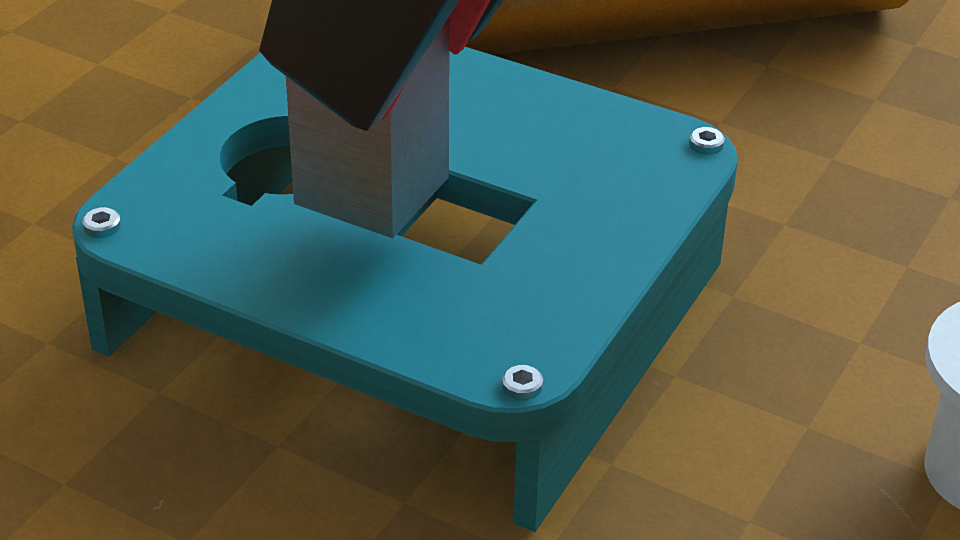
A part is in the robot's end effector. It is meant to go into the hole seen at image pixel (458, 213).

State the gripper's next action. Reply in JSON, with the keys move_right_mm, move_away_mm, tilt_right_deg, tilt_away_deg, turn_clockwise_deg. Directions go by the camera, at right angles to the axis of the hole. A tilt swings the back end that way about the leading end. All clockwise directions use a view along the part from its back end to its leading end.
{"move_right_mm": 10.9, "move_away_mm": 4.4, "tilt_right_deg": 0, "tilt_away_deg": 0, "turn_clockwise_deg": 1}
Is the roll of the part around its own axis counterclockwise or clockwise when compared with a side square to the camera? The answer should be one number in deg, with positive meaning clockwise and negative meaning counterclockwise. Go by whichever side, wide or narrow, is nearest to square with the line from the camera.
32
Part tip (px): (372, 190)
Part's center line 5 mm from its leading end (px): (371, 158)
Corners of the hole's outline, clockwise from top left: (436, 167), (533, 200), (480, 262), (380, 226)
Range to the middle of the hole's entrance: 23.0 cm
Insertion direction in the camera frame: [-0.01, 0.77, 0.64]
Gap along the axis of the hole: 7 mm
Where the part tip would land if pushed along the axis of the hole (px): (373, 235)
